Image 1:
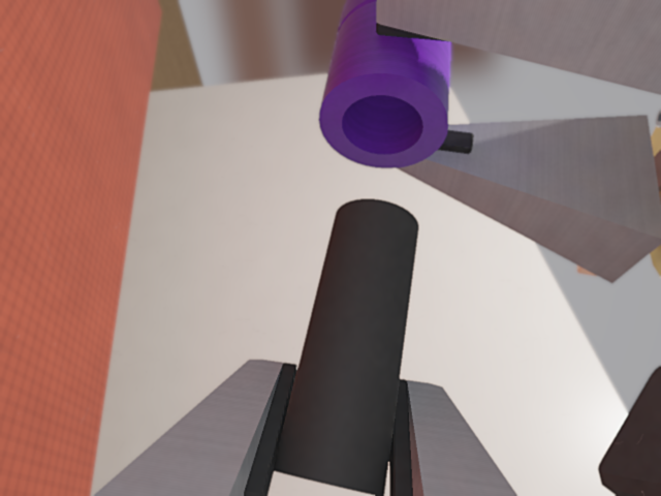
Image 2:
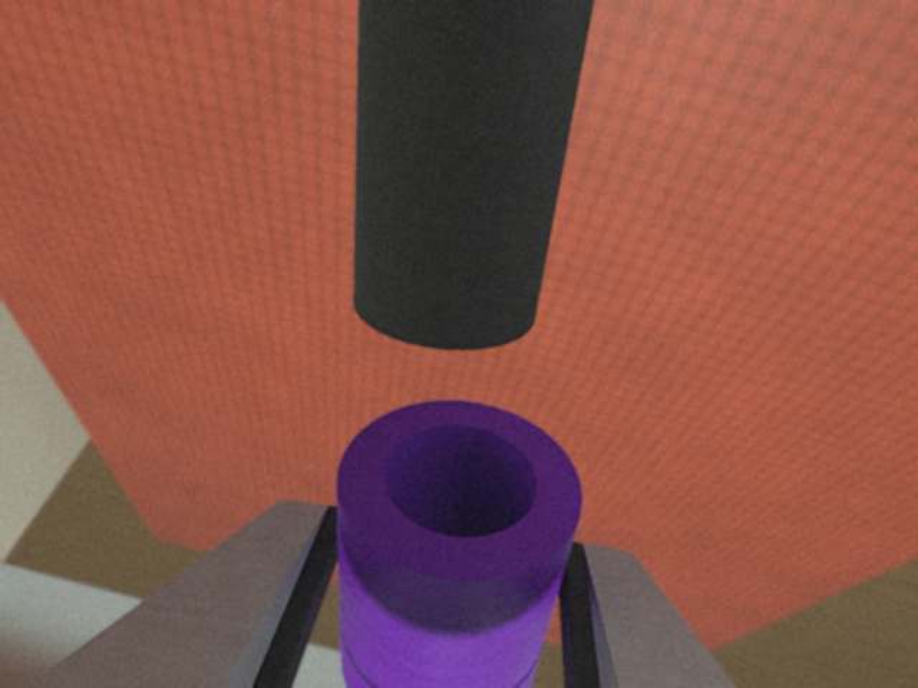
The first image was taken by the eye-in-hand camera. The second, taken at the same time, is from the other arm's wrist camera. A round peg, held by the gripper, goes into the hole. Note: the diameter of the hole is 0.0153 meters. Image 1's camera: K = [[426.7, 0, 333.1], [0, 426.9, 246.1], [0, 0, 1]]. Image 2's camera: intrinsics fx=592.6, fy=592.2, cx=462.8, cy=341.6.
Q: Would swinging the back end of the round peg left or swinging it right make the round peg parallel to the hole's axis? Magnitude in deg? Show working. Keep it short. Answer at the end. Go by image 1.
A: Tip at (376, 223)
30 mm back along its center line: (342, 403)
If it were straight, that would be at (354, 405)
The difference has a component of 11.7 px left
At about 7.2 px/mm, that's 11.7 / 7.2 = 1.6 mm
Its back end leans asin(1.6 / 30) = 3° that way, so its tip points right
Answer: Right, 3°
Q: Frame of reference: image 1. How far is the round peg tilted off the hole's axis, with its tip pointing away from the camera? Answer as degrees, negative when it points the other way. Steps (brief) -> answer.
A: Tip at (376, 223)
30 mm back along its center line: (342, 403)
If it were straight, that would be at (354, 405)
The difference has a component of 0.0 px closer to the camera
At about 1.1 px/mm, that's 0.0 / 1.1 = 0.0 mm
Its back end leans asin(0.0 / 30) = 0° that way
Answer: 0
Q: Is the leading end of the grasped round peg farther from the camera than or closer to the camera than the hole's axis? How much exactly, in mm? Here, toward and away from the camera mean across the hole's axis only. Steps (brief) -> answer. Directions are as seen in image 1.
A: Image 1: tip at (376, 223), hole at (381, 127)
Image 2: tip at (445, 304), hole at (460, 475)
Let g be the gap along the axis, d the offset away from image 1's camera, and s the offset to the right in image 1
s ≈ 1.2 mm
In image 1 it looks 15.9 mm out along the axis: 0.72 g + 0.7 d - 0.01 s = 15.9
In image 2 it looks -3.0 mm across the axis (right is positive): -1.0 d - 0.06 s = -3.0
Solving: g = 19.3 mm, d = 2.9 mm
Answer: Farther, 2.9 mm
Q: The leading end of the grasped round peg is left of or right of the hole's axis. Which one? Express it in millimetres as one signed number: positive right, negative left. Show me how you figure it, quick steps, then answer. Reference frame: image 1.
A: Tip at (376, 223), hole at (381, 127)
Gap along the axis ≈ 19.4 mm
Pushed straight in, it lands at (386, 138)
Its miss has a component of 6.2 px right
Scale that way ≈ 5.26 px/mm
Offset = 6.2 / 5.26 = 1.2 mm
Answer: 1.2
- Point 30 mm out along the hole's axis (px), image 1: (363, 270)
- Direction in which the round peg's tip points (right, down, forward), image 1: [0.20, -0.86, 0.47]
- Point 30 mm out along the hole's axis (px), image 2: (499, 176)
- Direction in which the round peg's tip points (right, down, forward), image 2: [-0.11, 0.87, 0.48]
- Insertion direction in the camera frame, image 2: [-0.10, 0.84, 0.53]
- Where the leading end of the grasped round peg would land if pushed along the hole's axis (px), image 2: (429, 478)
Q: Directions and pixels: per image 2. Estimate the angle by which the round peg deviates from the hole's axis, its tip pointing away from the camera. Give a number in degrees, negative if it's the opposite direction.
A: -3
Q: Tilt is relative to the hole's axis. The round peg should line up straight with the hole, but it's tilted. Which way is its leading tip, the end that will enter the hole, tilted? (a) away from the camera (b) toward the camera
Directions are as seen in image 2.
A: b
